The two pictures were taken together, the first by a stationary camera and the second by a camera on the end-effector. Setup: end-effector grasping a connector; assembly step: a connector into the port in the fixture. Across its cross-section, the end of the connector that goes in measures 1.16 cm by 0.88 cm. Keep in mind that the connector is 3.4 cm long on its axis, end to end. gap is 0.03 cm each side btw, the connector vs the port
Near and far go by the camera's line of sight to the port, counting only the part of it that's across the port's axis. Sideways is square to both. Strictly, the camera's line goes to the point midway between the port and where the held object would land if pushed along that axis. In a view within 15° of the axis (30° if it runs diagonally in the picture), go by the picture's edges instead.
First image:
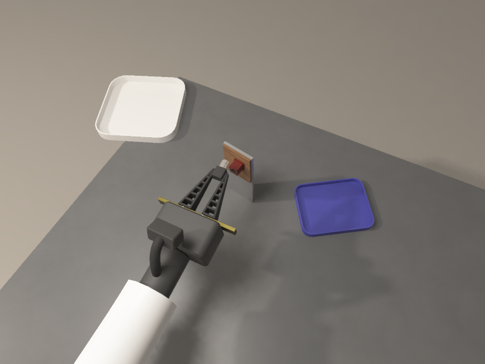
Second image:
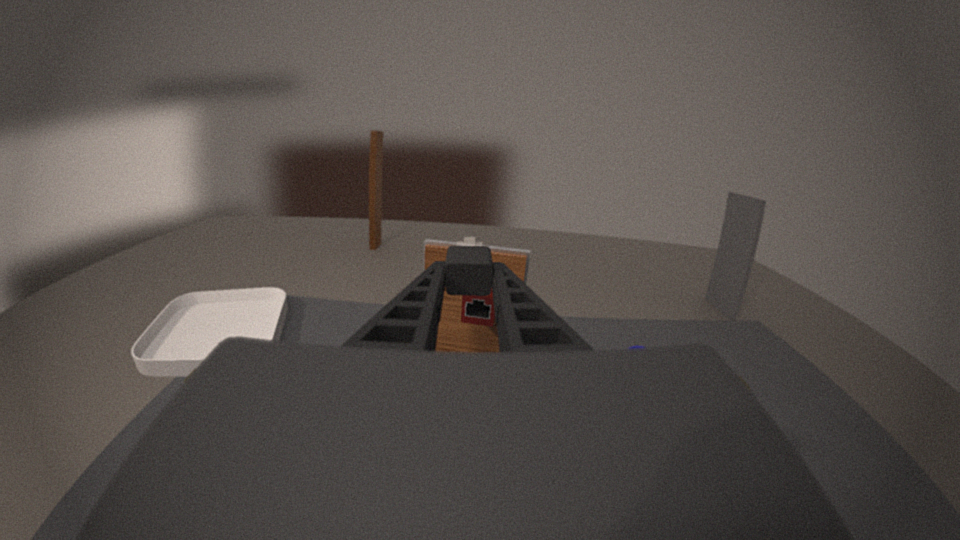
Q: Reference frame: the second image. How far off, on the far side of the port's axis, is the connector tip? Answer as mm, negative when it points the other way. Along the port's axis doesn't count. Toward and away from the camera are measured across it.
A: -30.5
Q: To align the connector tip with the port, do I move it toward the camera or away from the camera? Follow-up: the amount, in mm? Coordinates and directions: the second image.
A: Away, 30.5 mm
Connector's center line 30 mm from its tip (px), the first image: (217, 176)
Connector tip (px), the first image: (226, 161)
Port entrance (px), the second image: (477, 310)
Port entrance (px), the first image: (233, 171)
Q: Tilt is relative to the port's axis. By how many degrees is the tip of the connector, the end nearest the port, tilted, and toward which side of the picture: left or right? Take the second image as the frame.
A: 11.6° to the left
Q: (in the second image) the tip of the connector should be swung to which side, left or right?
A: right
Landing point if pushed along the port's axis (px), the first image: (229, 157)
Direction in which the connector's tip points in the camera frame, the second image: [-0.02, -0.40, 0.92]
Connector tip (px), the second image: (469, 248)
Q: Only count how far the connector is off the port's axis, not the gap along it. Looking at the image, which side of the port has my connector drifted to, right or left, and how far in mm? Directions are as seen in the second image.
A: Left, 17.2 mm
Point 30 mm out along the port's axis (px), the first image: (222, 183)
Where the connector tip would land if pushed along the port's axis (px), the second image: (472, 243)
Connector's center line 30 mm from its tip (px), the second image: (468, 275)
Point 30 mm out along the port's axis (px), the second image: (466, 339)
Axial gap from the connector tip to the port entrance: 8.6 mm
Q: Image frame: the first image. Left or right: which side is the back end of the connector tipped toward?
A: Right
